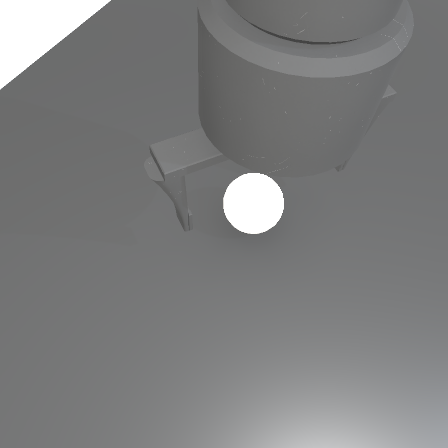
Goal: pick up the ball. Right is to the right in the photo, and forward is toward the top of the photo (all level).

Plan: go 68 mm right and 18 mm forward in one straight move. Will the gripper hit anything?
Yes
